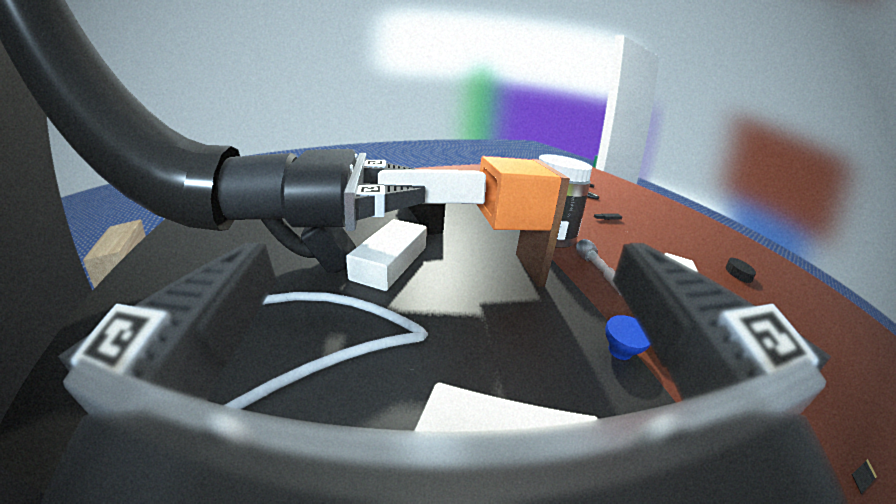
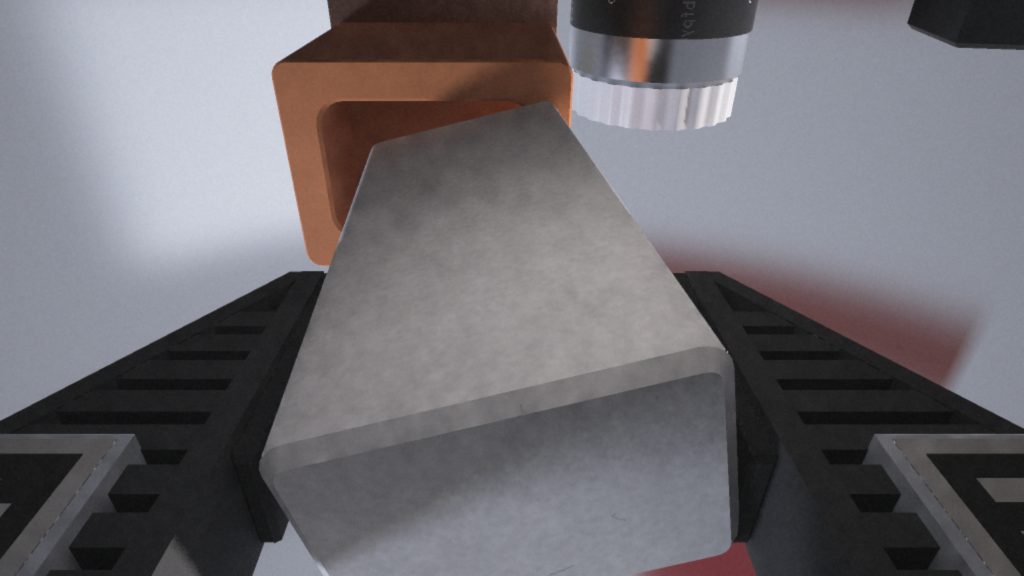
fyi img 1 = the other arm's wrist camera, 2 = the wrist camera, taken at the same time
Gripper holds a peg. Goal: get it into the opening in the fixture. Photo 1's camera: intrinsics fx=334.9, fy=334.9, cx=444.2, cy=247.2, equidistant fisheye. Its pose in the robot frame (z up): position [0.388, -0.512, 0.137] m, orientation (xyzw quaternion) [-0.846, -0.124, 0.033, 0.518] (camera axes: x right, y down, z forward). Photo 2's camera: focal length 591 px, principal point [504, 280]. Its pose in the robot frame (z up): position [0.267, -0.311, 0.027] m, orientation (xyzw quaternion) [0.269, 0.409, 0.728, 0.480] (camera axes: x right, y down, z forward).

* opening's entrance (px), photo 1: [487, 190]
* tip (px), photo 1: [481, 186]
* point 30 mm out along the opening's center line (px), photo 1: [446, 189]
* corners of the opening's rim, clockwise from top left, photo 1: [482, 166], [497, 181], [492, 217], [479, 199]
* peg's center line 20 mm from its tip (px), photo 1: [454, 186]
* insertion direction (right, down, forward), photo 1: [0.99, -0.01, 0.17]
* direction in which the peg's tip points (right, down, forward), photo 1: [1.00, 0.00, 0.08]
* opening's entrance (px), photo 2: [429, 173]
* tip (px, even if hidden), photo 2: [475, 178]
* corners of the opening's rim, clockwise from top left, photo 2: [316, 102], [532, 102], [528, 236], [338, 236]
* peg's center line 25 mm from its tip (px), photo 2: [483, 237]
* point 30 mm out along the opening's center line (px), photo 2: [406, 251]
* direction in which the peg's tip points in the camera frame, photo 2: [-0.09, -0.49, 0.87]
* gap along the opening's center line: 2.3 mm
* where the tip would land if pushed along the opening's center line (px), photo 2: [476, 174]
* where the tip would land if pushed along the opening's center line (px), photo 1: [484, 187]

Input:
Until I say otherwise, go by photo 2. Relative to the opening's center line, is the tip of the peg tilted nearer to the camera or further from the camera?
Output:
further

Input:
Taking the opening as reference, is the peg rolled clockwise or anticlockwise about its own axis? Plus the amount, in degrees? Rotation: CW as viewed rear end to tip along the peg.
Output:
13 degrees anticlockwise

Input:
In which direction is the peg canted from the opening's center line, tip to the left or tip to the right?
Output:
left

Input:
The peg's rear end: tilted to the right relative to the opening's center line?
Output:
yes

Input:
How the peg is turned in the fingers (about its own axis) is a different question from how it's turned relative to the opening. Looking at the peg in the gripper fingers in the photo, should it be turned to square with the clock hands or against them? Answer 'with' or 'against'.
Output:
with

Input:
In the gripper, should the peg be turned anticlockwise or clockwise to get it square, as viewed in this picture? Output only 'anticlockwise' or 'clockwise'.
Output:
clockwise

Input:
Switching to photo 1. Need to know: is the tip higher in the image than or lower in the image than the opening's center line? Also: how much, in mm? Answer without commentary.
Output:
2.8 mm higher
